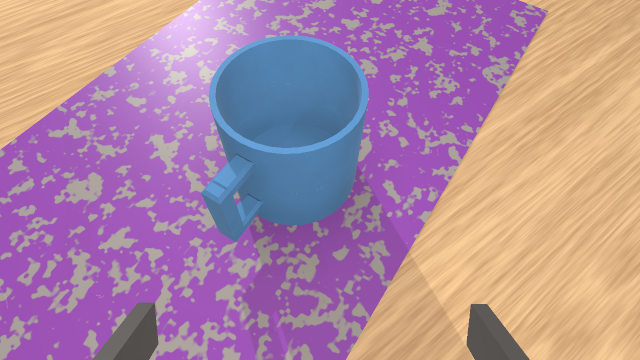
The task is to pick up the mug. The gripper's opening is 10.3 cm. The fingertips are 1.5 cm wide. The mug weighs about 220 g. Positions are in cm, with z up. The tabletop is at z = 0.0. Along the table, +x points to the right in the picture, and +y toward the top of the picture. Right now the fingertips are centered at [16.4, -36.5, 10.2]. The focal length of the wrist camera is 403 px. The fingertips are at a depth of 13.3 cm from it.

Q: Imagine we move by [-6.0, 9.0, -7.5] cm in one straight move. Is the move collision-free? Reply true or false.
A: false
